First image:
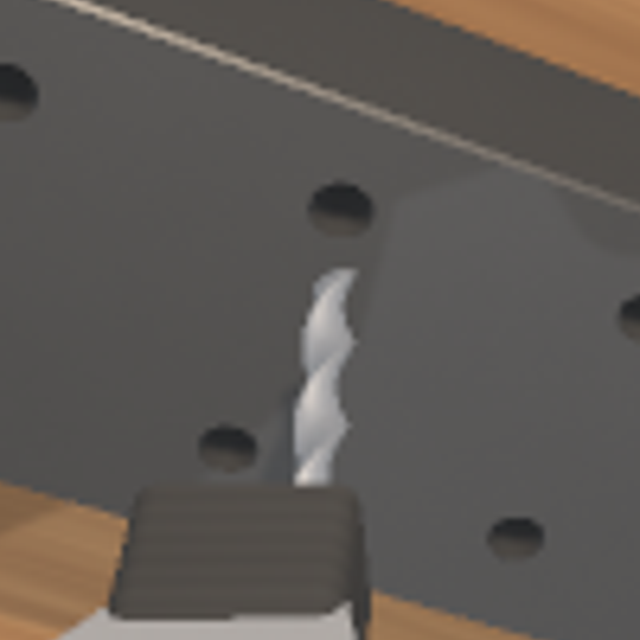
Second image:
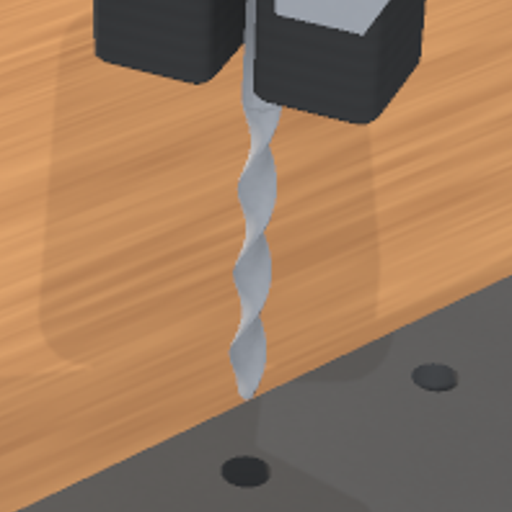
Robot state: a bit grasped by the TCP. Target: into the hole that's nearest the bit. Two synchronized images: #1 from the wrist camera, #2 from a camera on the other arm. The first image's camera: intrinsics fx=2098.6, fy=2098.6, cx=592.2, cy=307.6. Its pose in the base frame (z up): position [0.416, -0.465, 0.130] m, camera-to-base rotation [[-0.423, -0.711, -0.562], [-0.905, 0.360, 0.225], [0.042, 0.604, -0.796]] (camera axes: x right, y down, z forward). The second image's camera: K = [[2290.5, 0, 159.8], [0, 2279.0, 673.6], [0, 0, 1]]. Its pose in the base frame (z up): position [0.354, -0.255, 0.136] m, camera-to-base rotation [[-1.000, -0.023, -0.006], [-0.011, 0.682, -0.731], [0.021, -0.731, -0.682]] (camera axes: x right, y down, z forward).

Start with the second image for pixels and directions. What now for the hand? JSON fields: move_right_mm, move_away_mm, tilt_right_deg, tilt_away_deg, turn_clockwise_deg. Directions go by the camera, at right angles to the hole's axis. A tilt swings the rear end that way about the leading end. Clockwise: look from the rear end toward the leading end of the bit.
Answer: {"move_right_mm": 0.5, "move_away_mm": -0.2, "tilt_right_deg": 0, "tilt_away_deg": 0, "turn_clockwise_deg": 0}
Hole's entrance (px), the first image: (341, 210)
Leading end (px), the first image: (334, 281)
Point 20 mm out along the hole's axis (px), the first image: (324, 393)
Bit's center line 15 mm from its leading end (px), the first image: (320, 428)
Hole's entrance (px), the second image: (246, 471)
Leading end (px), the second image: (245, 389)
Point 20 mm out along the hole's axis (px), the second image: (257, 285)
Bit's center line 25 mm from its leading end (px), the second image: (260, 136)
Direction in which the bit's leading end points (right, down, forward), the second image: [-0.02, 0.73, 0.68]
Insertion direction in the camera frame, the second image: [-0.02, 0.73, 0.68]
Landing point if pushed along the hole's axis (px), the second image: (241, 469)
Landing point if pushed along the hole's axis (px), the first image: (341, 204)
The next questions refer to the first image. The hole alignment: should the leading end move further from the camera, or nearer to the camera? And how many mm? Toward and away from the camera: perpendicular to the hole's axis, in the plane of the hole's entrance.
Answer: Further, 0.5 mm
